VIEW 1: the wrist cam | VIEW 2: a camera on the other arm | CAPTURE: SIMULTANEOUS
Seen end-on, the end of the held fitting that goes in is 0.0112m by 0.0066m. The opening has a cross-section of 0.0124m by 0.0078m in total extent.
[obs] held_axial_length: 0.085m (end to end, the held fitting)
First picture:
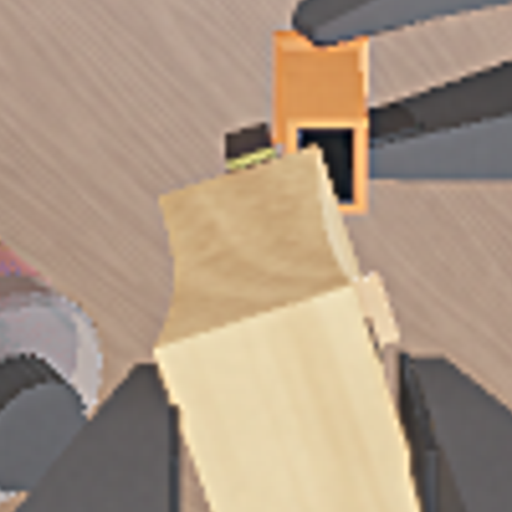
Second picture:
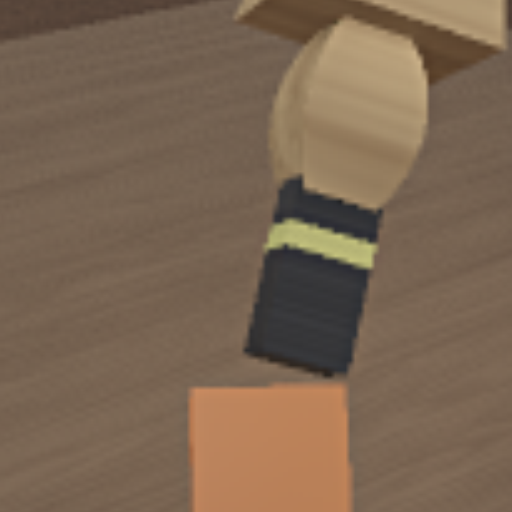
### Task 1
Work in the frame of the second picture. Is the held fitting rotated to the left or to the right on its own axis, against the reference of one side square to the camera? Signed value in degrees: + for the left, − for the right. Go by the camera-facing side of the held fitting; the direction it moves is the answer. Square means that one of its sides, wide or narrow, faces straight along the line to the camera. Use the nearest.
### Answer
-20.4
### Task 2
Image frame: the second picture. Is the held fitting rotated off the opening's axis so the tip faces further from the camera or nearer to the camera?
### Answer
Further
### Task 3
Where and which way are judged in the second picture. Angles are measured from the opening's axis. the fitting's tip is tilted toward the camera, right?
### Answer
no
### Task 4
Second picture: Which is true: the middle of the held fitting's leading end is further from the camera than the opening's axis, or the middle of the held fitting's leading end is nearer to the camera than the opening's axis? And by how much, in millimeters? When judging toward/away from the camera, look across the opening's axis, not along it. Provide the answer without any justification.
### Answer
Further, 10.9 mm
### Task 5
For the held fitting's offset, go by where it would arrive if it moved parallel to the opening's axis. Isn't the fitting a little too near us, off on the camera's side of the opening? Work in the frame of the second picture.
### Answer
No
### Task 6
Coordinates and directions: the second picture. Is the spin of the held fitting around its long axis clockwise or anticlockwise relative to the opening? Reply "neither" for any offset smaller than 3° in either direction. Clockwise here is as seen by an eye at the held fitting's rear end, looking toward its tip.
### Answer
Anticlockwise
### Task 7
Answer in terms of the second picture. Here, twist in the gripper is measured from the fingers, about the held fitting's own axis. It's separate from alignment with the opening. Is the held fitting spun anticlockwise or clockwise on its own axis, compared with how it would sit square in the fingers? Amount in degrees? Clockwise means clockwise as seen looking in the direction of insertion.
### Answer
Anticlockwise, 17.5°
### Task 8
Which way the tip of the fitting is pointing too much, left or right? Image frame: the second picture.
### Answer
It points too much to the left.
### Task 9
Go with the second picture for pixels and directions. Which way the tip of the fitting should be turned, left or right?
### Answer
It should be turned to the right.
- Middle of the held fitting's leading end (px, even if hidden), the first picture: [257, 161]
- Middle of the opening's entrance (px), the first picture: [326, 166]
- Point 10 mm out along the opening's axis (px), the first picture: [328, 204]
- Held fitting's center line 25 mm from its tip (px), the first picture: [265, 222]
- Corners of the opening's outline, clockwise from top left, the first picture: [300, 132], [353, 131], [351, 201], [300, 201]
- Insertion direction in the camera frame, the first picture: [0.00, -0.44, 0.90]
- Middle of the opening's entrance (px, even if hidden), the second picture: [264, 395]
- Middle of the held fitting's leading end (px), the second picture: [295, 364]
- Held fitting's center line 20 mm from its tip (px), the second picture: [329, 204]
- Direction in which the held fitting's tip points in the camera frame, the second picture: [-0.21, 0.95, -0.23]
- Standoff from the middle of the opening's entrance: 5.3 mm
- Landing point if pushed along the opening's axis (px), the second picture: [297, 409]
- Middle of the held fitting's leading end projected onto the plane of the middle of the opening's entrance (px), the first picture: [257, 141]
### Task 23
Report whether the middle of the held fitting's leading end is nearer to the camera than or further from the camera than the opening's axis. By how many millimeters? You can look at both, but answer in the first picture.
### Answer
Nearer, 4.9 mm
